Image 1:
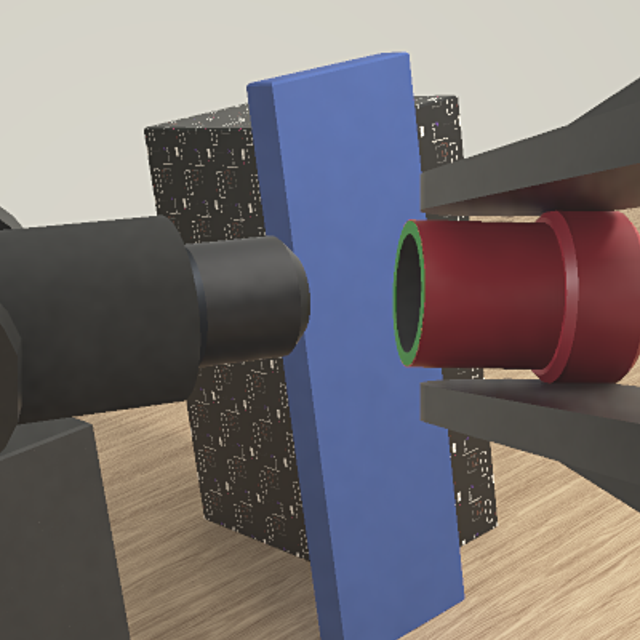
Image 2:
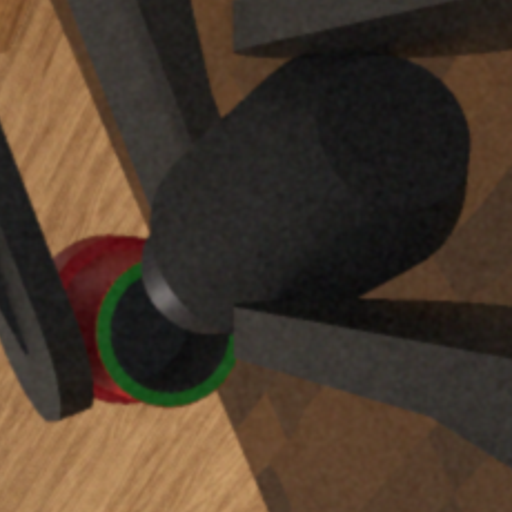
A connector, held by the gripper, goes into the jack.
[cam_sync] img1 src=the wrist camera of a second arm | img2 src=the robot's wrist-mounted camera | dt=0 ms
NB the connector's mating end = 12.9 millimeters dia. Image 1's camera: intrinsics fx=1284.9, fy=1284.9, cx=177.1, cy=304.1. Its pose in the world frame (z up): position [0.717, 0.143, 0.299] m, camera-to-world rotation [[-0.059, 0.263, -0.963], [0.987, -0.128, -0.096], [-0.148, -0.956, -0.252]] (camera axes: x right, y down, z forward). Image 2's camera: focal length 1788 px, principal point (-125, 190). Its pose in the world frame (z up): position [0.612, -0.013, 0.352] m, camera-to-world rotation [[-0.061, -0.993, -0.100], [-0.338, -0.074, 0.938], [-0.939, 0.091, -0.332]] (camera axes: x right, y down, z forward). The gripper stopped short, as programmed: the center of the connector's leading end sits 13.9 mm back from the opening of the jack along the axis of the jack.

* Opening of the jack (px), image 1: (408, 293)
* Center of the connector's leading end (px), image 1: (293, 294)
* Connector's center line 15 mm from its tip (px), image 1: (159, 309)
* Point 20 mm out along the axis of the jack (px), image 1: (230, 289)
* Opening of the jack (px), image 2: (170, 330)
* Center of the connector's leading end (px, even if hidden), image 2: (196, 275)
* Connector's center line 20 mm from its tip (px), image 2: (275, 217)
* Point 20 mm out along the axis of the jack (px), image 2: (237, 347)
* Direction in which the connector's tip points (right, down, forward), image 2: [-0.18, 0.30, 0.94]
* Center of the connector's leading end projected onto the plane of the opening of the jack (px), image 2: (153, 269)
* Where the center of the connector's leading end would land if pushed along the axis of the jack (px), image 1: (421, 297)

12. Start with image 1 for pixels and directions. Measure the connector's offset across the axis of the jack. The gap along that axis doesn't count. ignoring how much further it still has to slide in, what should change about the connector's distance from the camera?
make it farther

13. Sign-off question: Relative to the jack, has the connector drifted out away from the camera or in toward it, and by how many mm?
In toward the camera, 6.9 mm

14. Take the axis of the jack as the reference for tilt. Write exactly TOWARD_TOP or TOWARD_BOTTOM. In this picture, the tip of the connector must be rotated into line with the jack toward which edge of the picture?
TOWARD_BOTTOM

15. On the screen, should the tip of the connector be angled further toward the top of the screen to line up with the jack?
No

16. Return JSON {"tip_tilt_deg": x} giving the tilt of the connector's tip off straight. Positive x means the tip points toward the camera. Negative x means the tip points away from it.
{"tip_tilt_deg": -16}

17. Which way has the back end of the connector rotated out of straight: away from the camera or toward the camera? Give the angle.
Toward the camera, 16°
